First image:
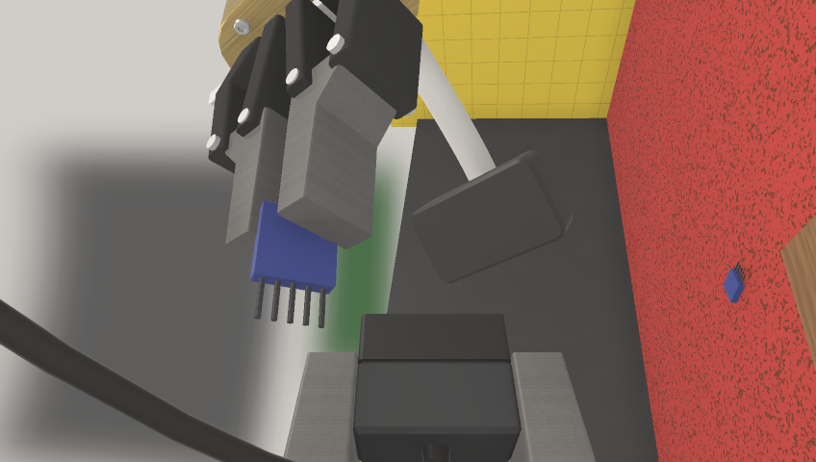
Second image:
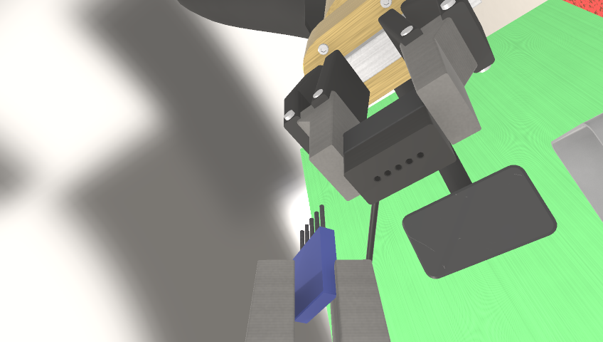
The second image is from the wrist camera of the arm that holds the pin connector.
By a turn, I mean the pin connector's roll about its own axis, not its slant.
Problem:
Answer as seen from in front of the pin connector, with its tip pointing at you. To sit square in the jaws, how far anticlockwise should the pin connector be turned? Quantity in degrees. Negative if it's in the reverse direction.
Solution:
-24
